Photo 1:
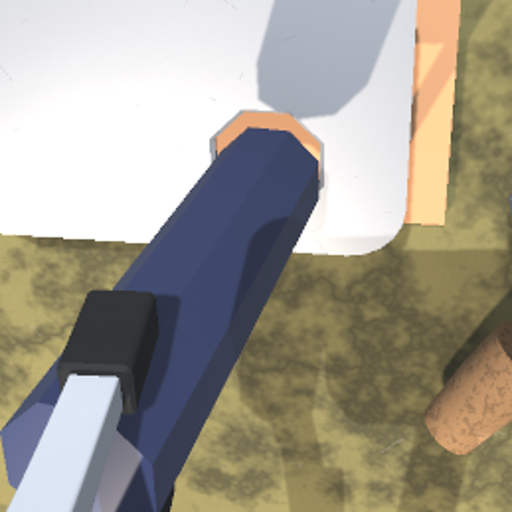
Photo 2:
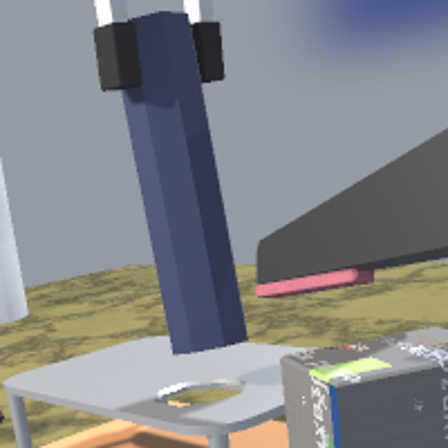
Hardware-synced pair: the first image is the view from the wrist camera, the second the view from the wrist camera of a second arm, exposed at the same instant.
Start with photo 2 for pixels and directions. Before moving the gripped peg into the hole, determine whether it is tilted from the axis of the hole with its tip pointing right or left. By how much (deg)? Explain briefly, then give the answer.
Tip at (211, 346)
50 mm back along its center line: (175, 158)
If it were straight, that would be at (186, 153)
The difference has a component of 11.5 px left
At about 3.91 px/mm, that's 11.5 / 3.91 = 2.9 mm
Its tail end leans asin(2.9 / 50) = 3° that way, so its tip points right
Final answer: 3 deg right
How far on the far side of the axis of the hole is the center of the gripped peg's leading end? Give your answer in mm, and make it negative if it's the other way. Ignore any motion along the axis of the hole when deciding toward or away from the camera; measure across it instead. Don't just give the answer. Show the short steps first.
Photo 2: tip at (211, 346), hole at (200, 391)
Photo 1: tip at (269, 175), hole at (266, 162)
Let g be the gap along the axis, d the offset away from photo 2's camera, and s the offset to the right in photo 2
s ≈ 4.4 mm
In photo 2 it looks 11.6 mm out along the axis: 0.97 g + 0.26 d = 11.6
In photo 1 it looks 1.3 mm across the axis (right is positive): -0.91 d + 0.41 s = 1.3
Solving: g = 11.8 mm, d = 0.6 mm
Final answer: 0.6
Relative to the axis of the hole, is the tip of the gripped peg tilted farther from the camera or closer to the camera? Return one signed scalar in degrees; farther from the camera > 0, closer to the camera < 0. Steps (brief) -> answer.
If it were straight, the gripped peg would be seen about 78° from end-on
It's seen about 86° from end-on
Its tail end leans 86 - 78 = 8° farther from the camera, so its tip points closer to the camera
Final answer: -8
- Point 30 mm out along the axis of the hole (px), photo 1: (243, 240)
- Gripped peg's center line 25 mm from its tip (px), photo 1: (229, 237)
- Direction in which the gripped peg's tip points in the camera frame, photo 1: [0.29, -0.40, 0.87]
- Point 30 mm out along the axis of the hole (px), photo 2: (186, 281)
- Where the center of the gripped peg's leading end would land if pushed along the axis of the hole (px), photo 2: (216, 388)
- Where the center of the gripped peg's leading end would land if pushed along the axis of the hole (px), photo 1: (277, 147)
